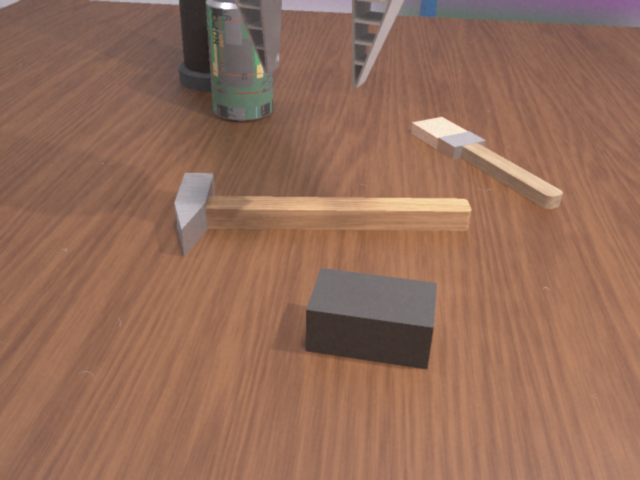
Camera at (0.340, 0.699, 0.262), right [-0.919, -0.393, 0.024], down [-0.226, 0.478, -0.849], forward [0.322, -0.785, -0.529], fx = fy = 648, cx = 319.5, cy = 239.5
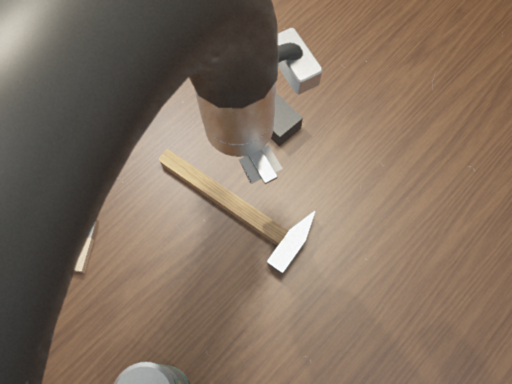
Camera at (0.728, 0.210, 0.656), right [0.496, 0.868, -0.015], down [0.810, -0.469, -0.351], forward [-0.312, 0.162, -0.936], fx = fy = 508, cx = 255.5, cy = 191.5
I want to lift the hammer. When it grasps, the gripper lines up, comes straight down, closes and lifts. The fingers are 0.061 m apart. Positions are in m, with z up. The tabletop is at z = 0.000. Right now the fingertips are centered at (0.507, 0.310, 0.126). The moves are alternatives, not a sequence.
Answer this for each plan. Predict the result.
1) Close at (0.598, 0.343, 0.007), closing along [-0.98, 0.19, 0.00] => It's held firmly, and lifts cleanly.
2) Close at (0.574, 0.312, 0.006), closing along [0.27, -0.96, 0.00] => It's held firmly, and lifts cleanly.
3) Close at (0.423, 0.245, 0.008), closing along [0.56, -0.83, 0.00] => It swings in the fingers, since they grip too far from its center of mass.
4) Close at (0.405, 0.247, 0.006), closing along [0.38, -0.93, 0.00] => It swings in the fingers, since they grip too far from its center of mass.
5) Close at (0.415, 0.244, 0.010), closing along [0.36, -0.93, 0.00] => It swings in the fingers, since they grip too far from its center of mass.
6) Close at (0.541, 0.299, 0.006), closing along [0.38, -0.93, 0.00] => It's held firmly, and lifts cleanly.
